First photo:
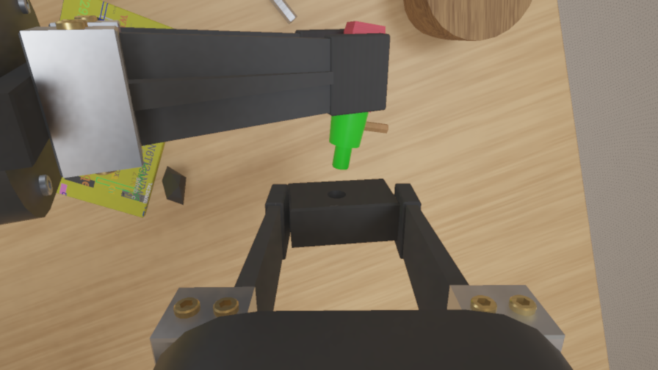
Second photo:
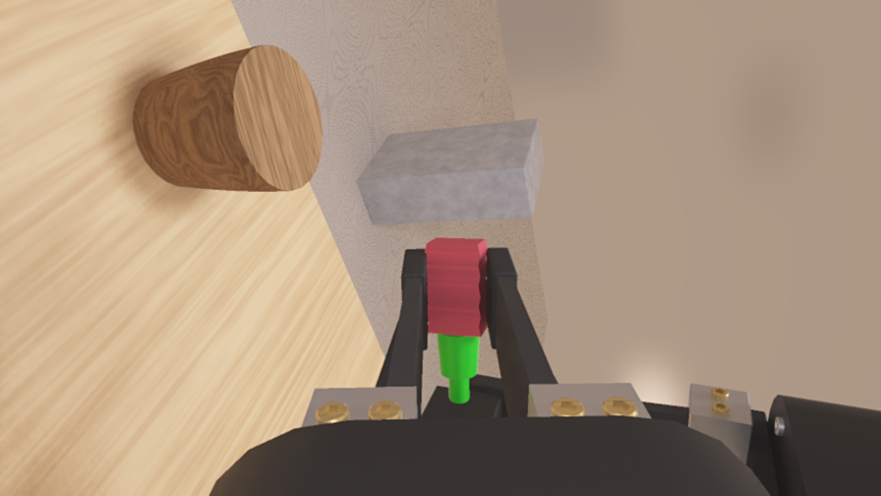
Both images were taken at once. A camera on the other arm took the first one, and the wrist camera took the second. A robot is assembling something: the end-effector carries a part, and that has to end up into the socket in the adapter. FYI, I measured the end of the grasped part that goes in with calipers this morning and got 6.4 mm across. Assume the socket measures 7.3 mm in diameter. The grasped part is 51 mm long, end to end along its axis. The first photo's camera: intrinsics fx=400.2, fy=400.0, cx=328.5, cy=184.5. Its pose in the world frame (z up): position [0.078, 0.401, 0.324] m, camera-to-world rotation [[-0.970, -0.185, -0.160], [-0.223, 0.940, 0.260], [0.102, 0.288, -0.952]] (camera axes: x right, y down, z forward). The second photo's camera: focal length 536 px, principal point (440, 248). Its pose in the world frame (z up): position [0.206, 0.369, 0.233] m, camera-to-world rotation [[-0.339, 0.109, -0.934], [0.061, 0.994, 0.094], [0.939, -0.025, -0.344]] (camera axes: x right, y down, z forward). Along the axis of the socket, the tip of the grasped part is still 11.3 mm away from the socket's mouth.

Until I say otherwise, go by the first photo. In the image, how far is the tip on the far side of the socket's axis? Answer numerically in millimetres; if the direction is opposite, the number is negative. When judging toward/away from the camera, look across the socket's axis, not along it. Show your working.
The first photo: tip at (340, 167), socket at (336, 194)
The second photo: tip at (459, 399), socket at (457, 430)
Let g be the gap along the axis, d the offset away from the first photo's camera, and s the offset to the right in the first photo
s ≈ 1.2 mm
In the first photo it looks 10.1 mm out along the axis: 0.9 g + 0.43 d = 10.1
In the second photo it looks 0.7 mm across the axis (right is positive): -0.91 d + 0.41 s = 0.7
Solving: g = 11.3 mm, d = -0.2 mm
So: -0.2

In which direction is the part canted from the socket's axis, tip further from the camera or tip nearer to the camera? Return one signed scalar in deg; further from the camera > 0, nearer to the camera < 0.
-5

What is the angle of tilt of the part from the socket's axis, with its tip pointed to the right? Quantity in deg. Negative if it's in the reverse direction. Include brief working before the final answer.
Tip at (340, 167)
50 mm back along its center line: (364, 25)
If it were straight, that would be at (342, 23)
The difference has a component of 23.1 px to the right
At about 3.05 px/mm, that's 23.1 / 3.05 = 7.6 mm
Its tail end leans asin(7.6 / 50) = 9° that way, so its tip points to the left
So: -9

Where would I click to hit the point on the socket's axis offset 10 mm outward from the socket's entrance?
(336, 170)

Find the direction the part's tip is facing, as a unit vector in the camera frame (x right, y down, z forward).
[-0.16, 0.93, 0.33]

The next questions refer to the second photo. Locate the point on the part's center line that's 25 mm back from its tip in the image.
(457, 323)

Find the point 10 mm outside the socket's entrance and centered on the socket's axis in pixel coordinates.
(456, 404)

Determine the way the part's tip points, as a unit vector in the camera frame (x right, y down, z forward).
[0.02, 0.98, 0.19]

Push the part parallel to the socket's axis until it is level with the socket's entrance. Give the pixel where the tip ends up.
(459, 428)

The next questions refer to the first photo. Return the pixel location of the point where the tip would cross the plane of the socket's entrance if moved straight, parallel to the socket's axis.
(339, 194)
